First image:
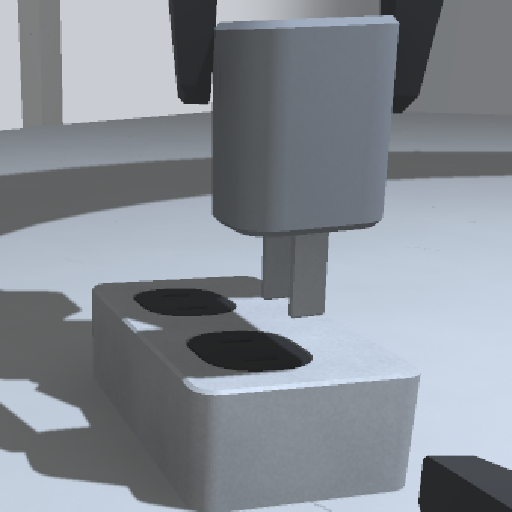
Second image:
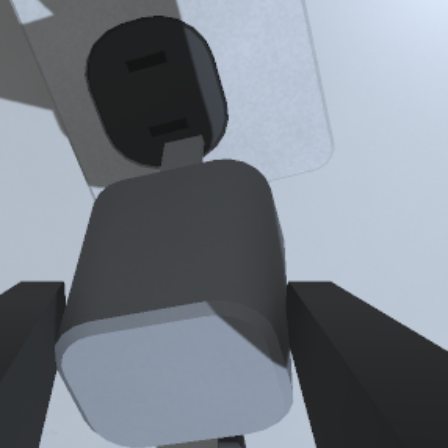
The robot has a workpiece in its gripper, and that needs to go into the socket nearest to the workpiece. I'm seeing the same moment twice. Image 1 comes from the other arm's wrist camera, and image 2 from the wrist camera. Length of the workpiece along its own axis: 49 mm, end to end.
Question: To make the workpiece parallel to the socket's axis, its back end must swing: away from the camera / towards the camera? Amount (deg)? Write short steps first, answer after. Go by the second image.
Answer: If it were straight, the workpiece would be seen about 30° from end-on
It's seen about 32° from end-on
Its back end leans 32 - 30 = 2° away from the camera, so its tip points towards the camera
Answer: towards, 2°

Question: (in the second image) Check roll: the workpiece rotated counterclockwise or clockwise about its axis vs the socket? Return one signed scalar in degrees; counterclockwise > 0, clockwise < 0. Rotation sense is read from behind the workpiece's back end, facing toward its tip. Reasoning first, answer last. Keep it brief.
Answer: Across its tip, its midline runs from (177, 178) to (213, 170)
Matched to the socket, that would run from (177, 178) to (213, 170)
So it's rolled about 0°
Answer: 0

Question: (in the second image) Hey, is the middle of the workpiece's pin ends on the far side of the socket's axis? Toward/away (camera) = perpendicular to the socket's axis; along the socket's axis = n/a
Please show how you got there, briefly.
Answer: The second image: tip at (195, 174), socket at (157, 96)
The first image: tip at (291, 306), socket at (247, 349)
Let g be the gap along the axis, d the offset away from the second image's camera, and s the offset to the right in the second image
s ≈ 7.3 mm
In the second image it looks 11.8 mm out along the axis: 0.42 g + 0.91 d - 0.06 s = 11.8
In the first image it looks 8.3 mm out along the axis: 0.96 g - 0.29 d + 0.01 s = 8.3
Solving: g = 11.1 mm, d = 8.3 mm
Answer: yes

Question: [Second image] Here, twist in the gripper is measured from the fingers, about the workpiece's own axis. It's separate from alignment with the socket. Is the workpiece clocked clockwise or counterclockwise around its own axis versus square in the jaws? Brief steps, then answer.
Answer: Across its tip, its midline runs from (177, 178) to (213, 170)
Square in the fingers, that would run from (176, 173) to (213, 175)
So it's rolled about 17° counterclockwise
Answer: counterclockwise

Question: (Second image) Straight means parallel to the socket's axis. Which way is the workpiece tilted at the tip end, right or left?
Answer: Right

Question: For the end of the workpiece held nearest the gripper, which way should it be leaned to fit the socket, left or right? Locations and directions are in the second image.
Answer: right
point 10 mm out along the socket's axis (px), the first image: (250, 300)
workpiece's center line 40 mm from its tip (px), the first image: (301, 75)
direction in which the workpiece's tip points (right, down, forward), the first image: [0.04, 0.90, 0.42]
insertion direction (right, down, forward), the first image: [0.00, 0.92, 0.40]
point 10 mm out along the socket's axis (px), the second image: (154, 123)
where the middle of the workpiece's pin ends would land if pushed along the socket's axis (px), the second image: (195, 143)
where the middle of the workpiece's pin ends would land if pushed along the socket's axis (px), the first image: (287, 363)
